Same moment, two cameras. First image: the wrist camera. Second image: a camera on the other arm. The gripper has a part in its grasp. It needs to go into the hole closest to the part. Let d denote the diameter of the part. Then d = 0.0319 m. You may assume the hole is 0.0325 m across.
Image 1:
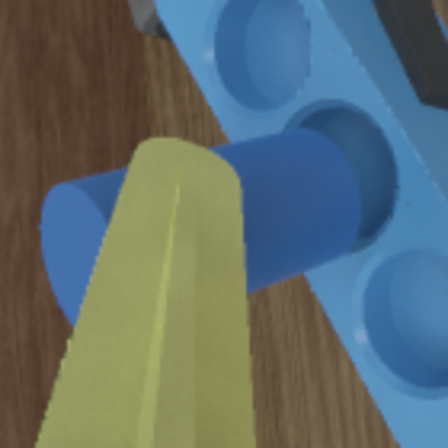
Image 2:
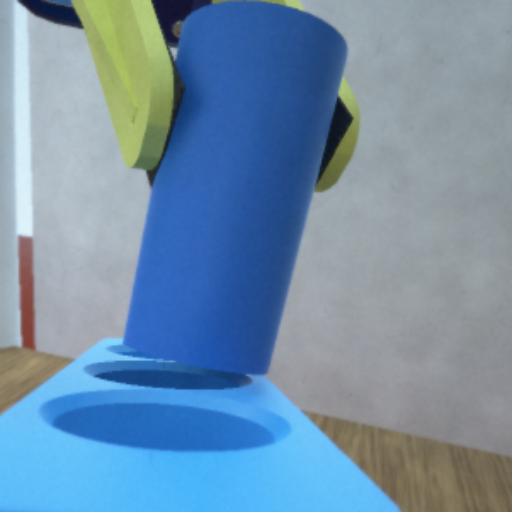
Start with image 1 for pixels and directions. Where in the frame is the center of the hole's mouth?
[332, 177]
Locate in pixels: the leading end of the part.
[309, 196]
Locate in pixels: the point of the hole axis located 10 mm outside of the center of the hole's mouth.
[305, 182]
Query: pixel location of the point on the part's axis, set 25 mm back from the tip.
[226, 221]
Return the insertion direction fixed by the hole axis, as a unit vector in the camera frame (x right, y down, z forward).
[0.67, -0.20, 0.71]
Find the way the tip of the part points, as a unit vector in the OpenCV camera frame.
[0.74, -0.26, 0.62]
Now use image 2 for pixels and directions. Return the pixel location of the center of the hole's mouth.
[167, 373]
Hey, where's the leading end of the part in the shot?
[194, 356]
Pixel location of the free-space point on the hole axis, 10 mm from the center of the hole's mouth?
[170, 326]
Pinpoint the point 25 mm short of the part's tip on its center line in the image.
[220, 237]
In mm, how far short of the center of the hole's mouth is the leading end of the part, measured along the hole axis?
3.9 mm
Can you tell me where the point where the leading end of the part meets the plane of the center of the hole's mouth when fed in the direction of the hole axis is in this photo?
[193, 374]
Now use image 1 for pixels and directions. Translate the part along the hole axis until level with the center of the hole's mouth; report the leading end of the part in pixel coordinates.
[319, 194]
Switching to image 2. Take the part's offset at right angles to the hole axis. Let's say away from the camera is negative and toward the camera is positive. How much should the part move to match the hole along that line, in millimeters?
+1.2 mm
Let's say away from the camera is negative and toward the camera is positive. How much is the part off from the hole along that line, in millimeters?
-1.2 mm
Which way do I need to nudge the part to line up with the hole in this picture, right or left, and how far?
Left, 5.6 mm
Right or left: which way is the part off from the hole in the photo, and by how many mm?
Right, 5.6 mm
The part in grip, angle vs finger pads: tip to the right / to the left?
left
